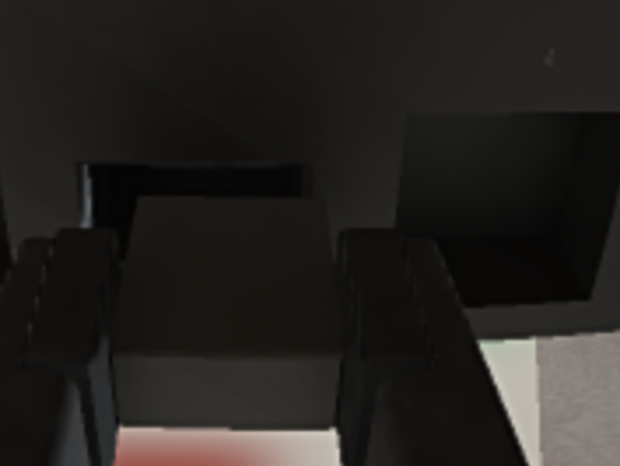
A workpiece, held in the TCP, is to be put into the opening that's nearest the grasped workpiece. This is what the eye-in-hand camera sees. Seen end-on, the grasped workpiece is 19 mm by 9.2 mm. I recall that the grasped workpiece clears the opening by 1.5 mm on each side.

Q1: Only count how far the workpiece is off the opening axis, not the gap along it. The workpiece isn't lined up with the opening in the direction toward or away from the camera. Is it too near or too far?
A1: Too far
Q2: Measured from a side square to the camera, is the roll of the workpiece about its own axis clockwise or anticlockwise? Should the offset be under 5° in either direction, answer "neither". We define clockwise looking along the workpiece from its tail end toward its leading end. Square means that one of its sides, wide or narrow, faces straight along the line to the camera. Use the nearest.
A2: neither
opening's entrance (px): (195, 221)
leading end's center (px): (231, 232)
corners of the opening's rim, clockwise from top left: (85, 169), (303, 171), (298, 267), (94, 265)
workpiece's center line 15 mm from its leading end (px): (228, 325)
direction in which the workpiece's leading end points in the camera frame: [0.03, -0.39, 0.92]
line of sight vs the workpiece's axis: 34°
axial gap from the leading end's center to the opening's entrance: 0.4 mm
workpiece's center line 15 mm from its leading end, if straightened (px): (231, 326)
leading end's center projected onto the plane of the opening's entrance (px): (231, 230)
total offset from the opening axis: 4.0 mm
